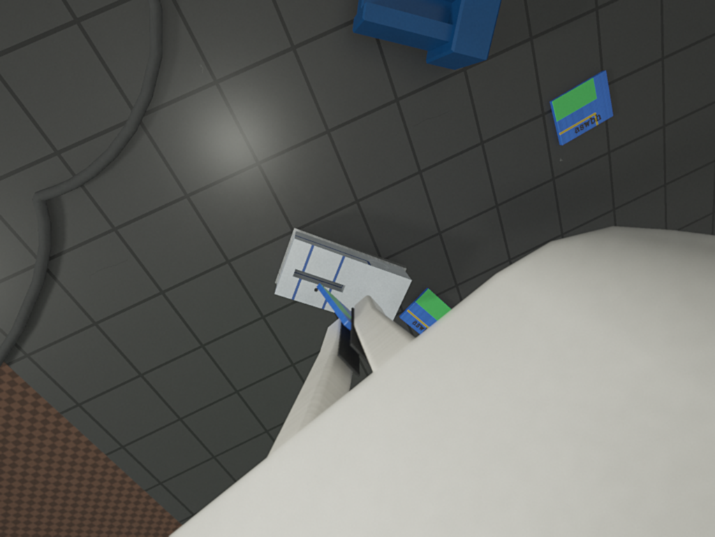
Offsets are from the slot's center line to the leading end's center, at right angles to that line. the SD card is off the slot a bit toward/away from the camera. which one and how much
away, 1.0 mm
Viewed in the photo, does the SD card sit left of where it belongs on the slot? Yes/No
No
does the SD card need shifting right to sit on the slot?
no
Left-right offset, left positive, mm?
-6.4 mm
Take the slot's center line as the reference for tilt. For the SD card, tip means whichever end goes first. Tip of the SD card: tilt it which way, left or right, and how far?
16° to the right
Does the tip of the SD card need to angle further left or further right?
Further right
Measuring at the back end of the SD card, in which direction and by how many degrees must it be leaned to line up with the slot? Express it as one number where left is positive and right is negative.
+16°
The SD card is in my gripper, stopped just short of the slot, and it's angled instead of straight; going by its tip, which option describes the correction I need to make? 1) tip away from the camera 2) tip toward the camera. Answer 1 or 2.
1
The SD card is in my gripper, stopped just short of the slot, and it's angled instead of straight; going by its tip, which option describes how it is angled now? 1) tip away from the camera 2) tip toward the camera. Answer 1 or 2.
2
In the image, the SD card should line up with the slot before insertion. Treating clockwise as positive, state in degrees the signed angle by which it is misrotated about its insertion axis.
+27°
